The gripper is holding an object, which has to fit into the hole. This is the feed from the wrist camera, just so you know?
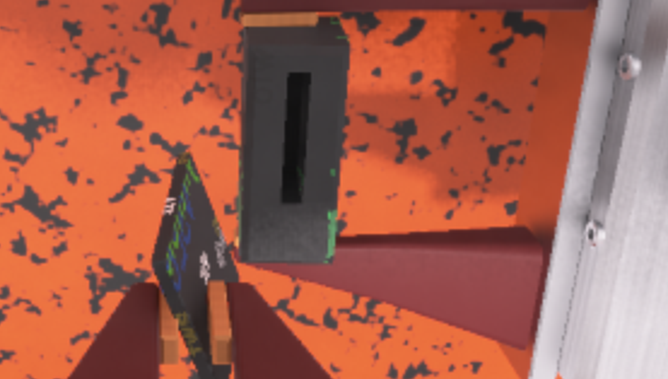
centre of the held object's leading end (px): (210, 217)
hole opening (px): (295, 139)
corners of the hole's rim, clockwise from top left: (287, 71), (311, 72), (302, 204), (280, 203)
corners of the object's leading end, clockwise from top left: (178, 153), (190, 150), (240, 277), (228, 279)
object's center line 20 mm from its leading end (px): (198, 286)
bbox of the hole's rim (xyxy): [280, 71, 311, 204]
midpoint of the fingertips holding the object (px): (191, 293)
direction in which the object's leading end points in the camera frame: [0.15, -0.43, 0.89]
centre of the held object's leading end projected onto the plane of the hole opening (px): (209, 152)
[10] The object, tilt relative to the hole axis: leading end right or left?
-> right
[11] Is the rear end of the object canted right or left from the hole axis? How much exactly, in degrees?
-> 5 deg left
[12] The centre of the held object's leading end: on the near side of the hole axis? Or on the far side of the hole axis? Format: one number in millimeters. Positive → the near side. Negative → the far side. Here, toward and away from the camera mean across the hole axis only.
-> -0.5
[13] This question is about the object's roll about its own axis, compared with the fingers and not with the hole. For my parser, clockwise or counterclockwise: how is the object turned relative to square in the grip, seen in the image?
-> counterclockwise
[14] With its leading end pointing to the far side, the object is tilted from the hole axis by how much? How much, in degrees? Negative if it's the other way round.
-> -1
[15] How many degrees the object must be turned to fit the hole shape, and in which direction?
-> 21° clockwise
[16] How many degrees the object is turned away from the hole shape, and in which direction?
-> 21° counterclockwise
